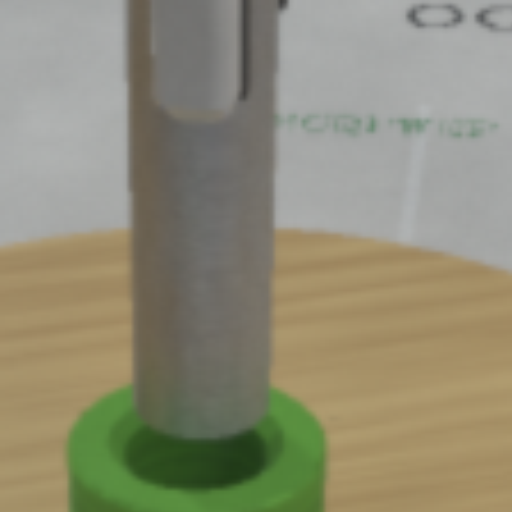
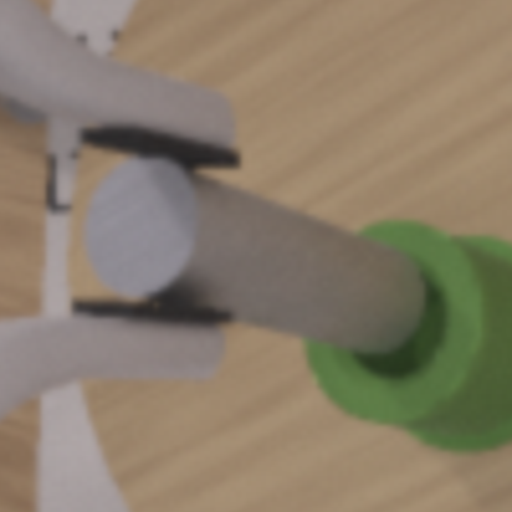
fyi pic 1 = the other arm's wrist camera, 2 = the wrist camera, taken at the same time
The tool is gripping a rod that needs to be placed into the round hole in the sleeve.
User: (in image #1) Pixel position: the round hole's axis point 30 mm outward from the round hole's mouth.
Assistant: (195, 138)
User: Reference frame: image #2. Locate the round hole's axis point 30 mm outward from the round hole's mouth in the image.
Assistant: (233, 276)
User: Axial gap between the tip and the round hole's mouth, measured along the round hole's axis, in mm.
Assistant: 3.0 mm
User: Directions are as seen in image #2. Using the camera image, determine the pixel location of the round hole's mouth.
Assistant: (387, 320)
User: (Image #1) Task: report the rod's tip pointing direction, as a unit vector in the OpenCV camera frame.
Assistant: [0.07, 0.80, 0.59]
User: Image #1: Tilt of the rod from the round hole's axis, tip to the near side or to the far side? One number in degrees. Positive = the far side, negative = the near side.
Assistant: 0
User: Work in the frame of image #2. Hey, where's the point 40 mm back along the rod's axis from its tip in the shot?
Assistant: (148, 228)
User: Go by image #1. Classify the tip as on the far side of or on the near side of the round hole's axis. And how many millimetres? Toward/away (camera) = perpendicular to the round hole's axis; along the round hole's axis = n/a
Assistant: far side, 1.9 mm
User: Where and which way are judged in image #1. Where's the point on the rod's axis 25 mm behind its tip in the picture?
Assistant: (201, 150)
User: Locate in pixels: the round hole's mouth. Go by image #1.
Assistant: (195, 440)
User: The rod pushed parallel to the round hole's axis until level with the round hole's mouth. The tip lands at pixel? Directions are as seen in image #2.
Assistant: (390, 303)
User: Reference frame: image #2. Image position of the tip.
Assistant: (376, 299)
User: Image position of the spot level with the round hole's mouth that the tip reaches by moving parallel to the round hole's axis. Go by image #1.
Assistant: (201, 428)
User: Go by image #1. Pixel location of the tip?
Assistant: (201, 400)
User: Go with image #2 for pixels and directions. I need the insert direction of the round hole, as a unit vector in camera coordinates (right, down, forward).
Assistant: [0.44, 0.05, 0.90]
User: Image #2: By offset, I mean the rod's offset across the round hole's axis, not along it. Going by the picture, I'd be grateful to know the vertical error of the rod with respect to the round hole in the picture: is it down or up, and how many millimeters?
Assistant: Up, 1.9 mm
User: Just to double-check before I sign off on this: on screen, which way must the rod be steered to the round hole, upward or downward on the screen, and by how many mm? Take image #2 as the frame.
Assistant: Downward, 1.9 mm
